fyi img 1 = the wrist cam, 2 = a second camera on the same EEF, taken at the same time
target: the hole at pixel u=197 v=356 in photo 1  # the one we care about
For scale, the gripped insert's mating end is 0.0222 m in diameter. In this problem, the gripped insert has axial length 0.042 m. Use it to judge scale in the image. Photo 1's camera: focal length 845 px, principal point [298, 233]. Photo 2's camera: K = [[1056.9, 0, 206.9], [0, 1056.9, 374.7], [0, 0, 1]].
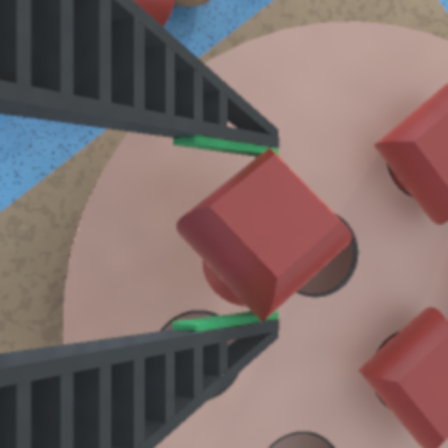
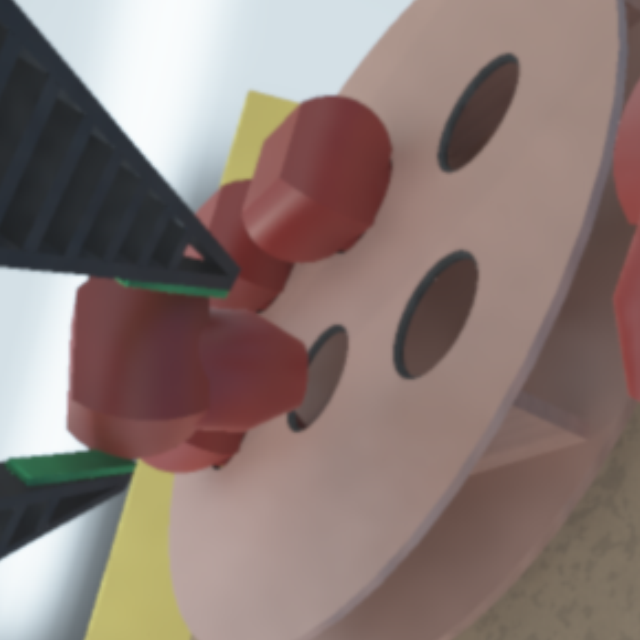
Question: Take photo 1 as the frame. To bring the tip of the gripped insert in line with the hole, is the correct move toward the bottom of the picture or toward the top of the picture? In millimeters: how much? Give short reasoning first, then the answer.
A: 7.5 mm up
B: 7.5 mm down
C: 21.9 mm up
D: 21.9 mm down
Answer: Leading end at [240, 275], hole at [197, 356]
Gap along the axis ≈ 13.0 mm
Pushed straight in, it lands at [230, 273]
Its miss has a component of 81.9 px toward the top of the picture
Scale that way ≈ 3.74 px/mm
Offset = 81.9 / 3.74 = 21.9 mm
So: D
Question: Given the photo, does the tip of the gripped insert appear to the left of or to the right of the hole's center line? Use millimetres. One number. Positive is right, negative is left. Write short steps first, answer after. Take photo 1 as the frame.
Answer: Leading end at [240, 275], hole at [197, 356]
Gap along the axis ≈ 13.0 mm
Pushed straight in, it lands at [230, 273]
Its miss has a component of 32.9 px right
Scale that way ≈ 3.72 px/mm
Offset = 32.9 / 3.72 = 8.8 mm
So: 8.8
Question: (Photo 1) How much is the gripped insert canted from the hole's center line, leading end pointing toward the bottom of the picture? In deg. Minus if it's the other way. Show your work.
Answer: Leading end at [240, 275]
30 mm back along its center line: [264, 234]
If it were straight, that would be at [267, 282]
The difference has a component of 47.7 px toward the top of the picture
At about 4.53 px/mm, that's 47.7 / 4.53 = 10.5 mm
Its rear end leans asin(10.5 / 30) = 20° that way, so its leading end points toward the bottom of the picture
So: 20
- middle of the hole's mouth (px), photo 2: [433, 314]
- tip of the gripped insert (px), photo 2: [299, 374]
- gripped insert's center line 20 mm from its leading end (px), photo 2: [192, 368]
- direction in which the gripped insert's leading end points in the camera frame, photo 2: [0.98, 0.06, 0.17]
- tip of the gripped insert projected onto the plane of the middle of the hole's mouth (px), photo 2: [358, 400]
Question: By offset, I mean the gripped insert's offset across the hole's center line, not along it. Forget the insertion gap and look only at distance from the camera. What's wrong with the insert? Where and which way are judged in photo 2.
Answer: Too far from the camera.
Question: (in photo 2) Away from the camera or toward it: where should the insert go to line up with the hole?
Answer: Toward it
